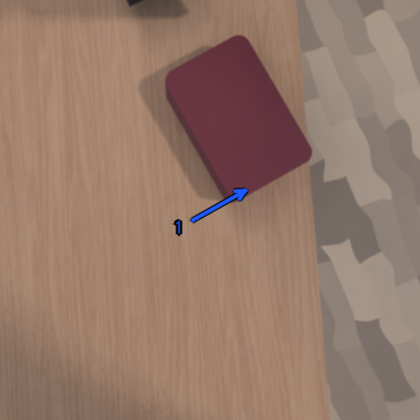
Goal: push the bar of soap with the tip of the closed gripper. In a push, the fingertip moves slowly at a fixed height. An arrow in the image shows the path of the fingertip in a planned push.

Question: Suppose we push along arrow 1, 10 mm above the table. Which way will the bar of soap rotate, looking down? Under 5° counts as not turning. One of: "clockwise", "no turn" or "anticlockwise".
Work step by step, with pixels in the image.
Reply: The push goes from (192, 220) to (245, 190).
In the image, it goes mostly right.
The center of mass is at (235, 121).
The push's line passes below the center of mass.
Pushing right, below the center of mass, turns it counterclockwise.
Answer: anticlockwise
